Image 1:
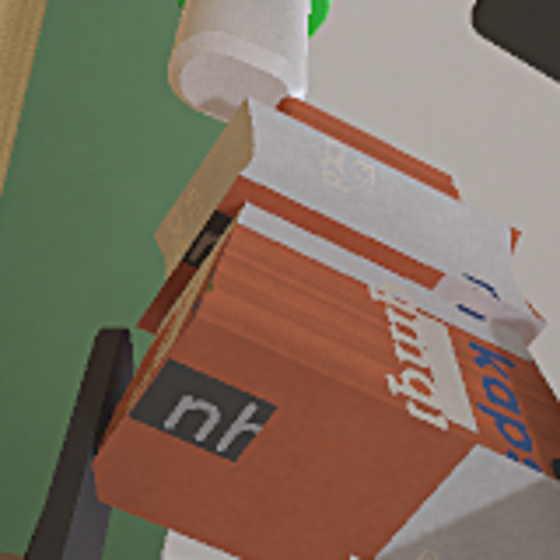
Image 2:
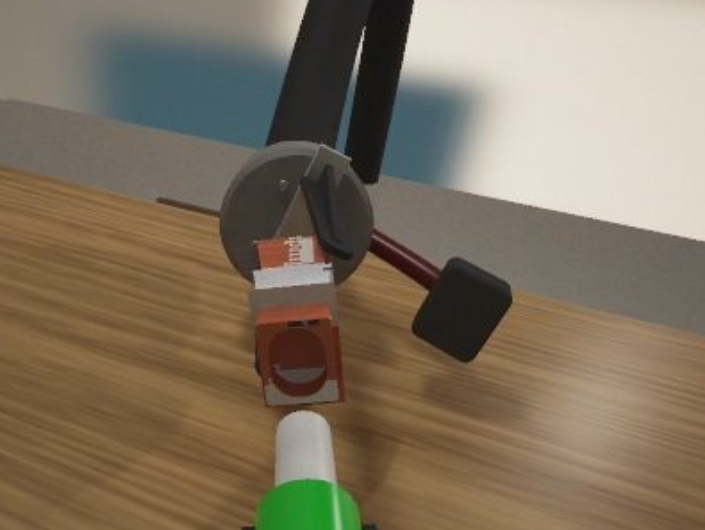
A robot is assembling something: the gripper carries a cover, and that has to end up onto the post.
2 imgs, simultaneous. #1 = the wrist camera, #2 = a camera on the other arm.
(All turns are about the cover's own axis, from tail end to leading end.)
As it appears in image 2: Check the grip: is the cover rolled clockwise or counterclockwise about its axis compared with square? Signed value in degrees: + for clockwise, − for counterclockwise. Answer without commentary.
-32
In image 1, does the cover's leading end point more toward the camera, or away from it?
away
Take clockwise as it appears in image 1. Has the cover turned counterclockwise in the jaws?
no
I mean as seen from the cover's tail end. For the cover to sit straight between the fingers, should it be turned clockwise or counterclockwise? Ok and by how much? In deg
counterclockwise, 32°
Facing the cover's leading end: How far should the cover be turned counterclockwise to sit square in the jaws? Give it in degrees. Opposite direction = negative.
-32
